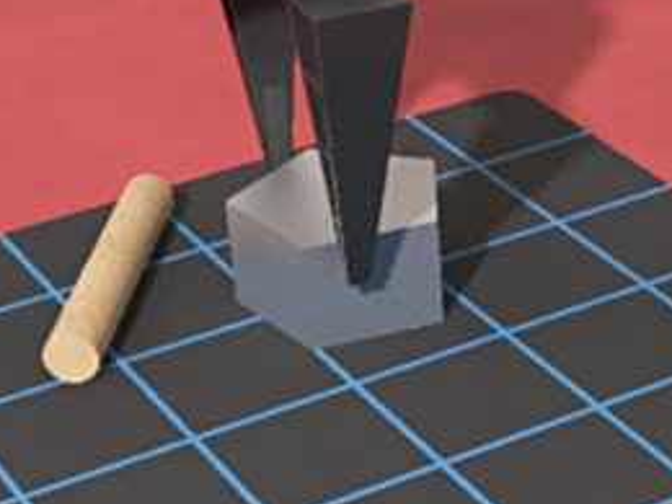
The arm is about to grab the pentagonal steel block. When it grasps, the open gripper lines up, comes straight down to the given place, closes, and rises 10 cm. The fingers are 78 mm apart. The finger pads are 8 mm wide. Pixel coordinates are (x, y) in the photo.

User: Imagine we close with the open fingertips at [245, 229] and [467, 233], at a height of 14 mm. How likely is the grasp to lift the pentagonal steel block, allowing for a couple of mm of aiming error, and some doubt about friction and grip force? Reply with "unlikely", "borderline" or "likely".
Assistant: borderline
